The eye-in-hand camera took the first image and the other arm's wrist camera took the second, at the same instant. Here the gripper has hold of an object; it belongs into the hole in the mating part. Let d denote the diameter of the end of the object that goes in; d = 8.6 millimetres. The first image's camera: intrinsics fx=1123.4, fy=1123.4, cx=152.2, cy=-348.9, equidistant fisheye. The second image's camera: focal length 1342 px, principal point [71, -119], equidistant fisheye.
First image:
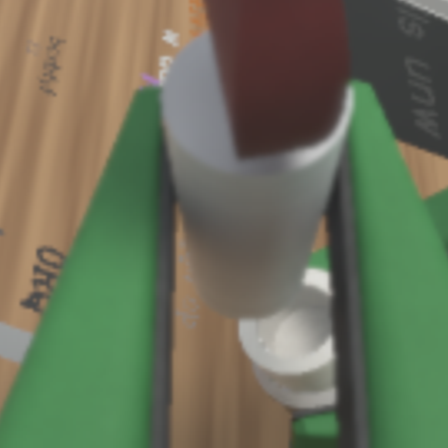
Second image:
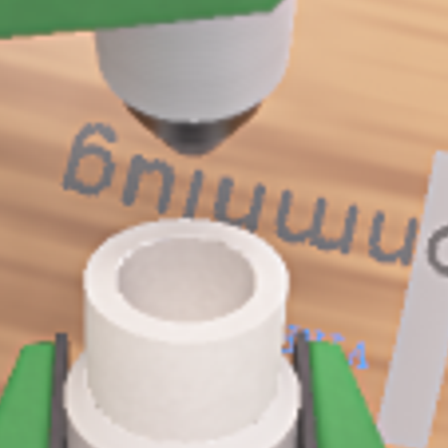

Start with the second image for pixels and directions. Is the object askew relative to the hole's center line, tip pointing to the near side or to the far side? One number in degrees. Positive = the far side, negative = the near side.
18

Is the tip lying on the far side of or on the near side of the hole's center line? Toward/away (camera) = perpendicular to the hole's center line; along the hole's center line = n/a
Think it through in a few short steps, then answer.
The second image: tip at [193, 134], hole at [186, 277]
The first image: tip at [246, 298], hole at [295, 320]
Let g be the gap along the axis, d the offset away from the second image's camera, and s the offset to the right in the second image
s ≈ 0.2 mm
In the second image it looks 8.8 mm out along the axis: 0.79 g + 0.62 d = 8.8
In the first image it looks -2.5 mm across the axis (right is positive): -0.9 d + 0.43 s = -2.5
Solving: g = 8.9 mm, d = 2.9 mm
Final answer: Far side

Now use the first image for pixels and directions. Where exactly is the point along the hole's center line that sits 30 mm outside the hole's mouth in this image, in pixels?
[209, 212]

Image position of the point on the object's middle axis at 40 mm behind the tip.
[256, 96]

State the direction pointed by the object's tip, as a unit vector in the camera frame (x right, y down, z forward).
[0.05, 0.82, 0.57]

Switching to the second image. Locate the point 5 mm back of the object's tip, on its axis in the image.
[193, 79]

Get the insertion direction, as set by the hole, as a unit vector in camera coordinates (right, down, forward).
[0.02, 0.93, 0.36]

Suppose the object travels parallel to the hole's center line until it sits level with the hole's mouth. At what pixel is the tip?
[190, 250]

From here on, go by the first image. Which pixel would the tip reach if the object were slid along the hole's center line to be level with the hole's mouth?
[269, 324]

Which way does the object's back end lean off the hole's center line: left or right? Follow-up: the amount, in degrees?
Right, 18°

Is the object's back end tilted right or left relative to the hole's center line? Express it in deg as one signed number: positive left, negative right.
-18
